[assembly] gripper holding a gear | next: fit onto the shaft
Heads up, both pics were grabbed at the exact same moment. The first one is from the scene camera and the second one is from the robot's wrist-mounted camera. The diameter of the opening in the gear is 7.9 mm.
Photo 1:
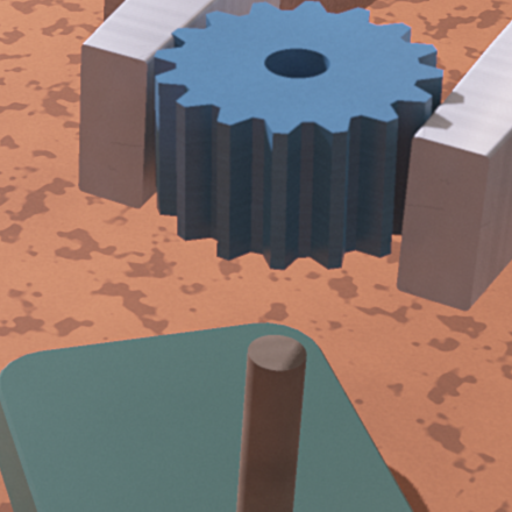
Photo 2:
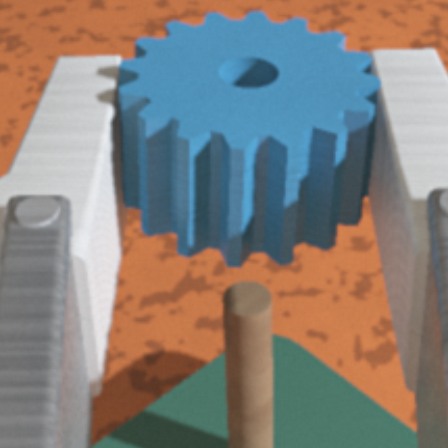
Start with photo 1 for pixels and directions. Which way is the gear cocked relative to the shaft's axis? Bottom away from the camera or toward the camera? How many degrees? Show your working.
If it were straight, the gear would be seen about 58° from end-on
It's seen about 59° from end-on
Its back end leans 59 - 58 = 1° away from the camera, so its bottom points toward the camera
So: toward, 1°

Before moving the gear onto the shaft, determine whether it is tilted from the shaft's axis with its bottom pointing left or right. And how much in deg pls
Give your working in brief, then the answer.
Bottom at (293, 194)
10 mm back along its center line: (295, 123)
If it were straight, that would be at (299, 124)
The difference has a component of 3.9 px left
At about 8.35 px/mm, that's 3.9 / 8.35 = 0.5 mm
Its back end leans asin(0.5 / 10) = 3° that way, so its bottom points right
So: right, 3°

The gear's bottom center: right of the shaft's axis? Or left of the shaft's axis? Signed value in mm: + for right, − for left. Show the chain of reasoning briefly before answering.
Bottom at (293, 194), shaft at (277, 352)
Gap along the axis ≈ 23.0 mm
Pushed straight on, it lands at (281, 346)
Its miss has a component of 4.0 px right
Scale that way ≈ 7.86 px/mm
Offset = 4.0 / 7.86 = 0.5 mm
So: +0.5

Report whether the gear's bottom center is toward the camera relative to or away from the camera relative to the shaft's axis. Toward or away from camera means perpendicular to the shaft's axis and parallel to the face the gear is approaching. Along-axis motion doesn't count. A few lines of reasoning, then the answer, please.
Photo 1: bottom at (293, 194), shaft at (277, 352)
Photo 2: bottom at (244, 183), shaft at (247, 298)
Let g be the gap along the axis, d the offset away from photo 1's camera, and s the offset to the right in photo 1
s ≈ 0.5 mm
In photo 1 it looks 19.4 mm out along the axis: 0.8 g + 0.59 d = 19.4
In photo 2 it looks 15.5 mm out along the axis: 0.72 g - 0.65 d - 0.25 s = 15.5
Solving: g = 23.1 mm, d = 1.6 mm
So: away

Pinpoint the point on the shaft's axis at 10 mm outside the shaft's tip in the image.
(282, 288)

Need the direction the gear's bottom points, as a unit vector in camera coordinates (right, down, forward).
[0.04, 0.88, 0.47]

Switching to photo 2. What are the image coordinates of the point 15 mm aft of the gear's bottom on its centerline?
(248, 93)

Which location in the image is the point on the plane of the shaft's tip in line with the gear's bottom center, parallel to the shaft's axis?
(247, 305)
